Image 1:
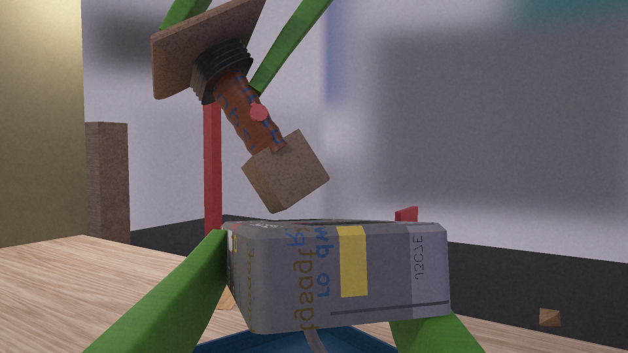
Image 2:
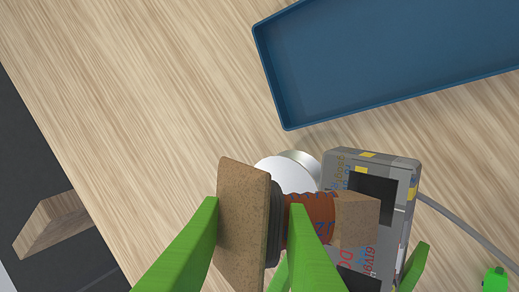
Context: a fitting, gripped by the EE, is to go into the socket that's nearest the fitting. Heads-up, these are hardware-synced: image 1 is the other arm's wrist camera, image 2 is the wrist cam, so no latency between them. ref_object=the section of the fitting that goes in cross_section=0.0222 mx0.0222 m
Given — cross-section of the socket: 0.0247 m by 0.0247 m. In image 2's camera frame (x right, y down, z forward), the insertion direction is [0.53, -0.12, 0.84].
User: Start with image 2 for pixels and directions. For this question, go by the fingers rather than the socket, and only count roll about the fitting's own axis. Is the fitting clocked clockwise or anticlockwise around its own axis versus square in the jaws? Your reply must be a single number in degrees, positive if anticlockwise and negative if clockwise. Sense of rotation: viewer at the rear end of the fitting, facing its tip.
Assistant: 1
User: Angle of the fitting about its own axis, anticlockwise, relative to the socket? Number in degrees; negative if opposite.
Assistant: 5
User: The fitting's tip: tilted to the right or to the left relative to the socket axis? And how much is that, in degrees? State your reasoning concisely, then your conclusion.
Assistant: Tip at (363, 215)
50 mm back along its center line: (279, 222)
If it were straight, that would be at (328, 250)
The difference has a component of 57.8 px to the left
At about 2.22 px/mm, that's 57.8 / 2.22 = 26.0 mm
Its rear end leans asin(26.0 / 50) = 31° that way, so its tip points to the right
So: 31° right
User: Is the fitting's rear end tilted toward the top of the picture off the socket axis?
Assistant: Yes
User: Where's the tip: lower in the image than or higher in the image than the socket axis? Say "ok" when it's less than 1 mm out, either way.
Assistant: Lower
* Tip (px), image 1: (300, 197)
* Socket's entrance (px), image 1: (296, 220)
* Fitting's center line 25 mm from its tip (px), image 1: (266, 145)
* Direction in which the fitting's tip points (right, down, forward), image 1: [0.54, 0.84, 0.05]
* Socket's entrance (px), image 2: (369, 198)
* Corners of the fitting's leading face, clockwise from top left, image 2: (351, 190), (380, 200), (376, 242), (347, 229)
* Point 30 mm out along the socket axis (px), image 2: (352, 213)
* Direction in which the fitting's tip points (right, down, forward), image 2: [0.89, 0.02, 0.45]
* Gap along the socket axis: 9.2 mm
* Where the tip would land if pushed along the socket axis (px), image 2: (368, 210)
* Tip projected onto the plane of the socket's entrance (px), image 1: (300, 220)
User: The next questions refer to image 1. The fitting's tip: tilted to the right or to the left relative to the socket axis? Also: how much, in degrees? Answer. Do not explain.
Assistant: 31° right
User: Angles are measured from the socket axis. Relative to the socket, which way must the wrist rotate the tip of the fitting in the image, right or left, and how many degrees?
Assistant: Left, 31 degrees
